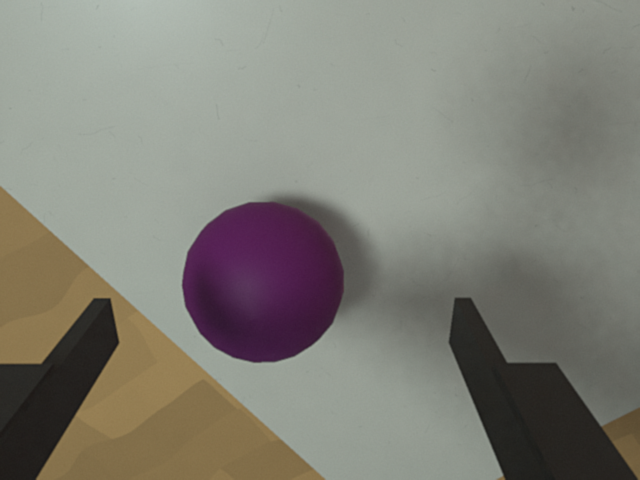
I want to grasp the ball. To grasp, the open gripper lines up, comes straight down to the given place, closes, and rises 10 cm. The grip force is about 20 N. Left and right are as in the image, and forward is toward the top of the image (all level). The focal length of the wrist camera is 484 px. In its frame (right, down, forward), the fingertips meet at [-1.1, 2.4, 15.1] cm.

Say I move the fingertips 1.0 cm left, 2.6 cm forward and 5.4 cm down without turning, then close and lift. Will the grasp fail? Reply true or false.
true

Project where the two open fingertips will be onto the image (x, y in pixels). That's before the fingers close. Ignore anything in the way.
[130, 184] and [396, 184]

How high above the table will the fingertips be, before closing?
4.9 cm

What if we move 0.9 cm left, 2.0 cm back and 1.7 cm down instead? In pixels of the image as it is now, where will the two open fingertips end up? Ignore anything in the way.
[117, 340] and [406, 340]

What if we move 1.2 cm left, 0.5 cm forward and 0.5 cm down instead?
[81, 295] and [410, 295]

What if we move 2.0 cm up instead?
[88, 360] and [469, 359]

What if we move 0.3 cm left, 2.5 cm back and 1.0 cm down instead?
[131, 363] and [426, 363]
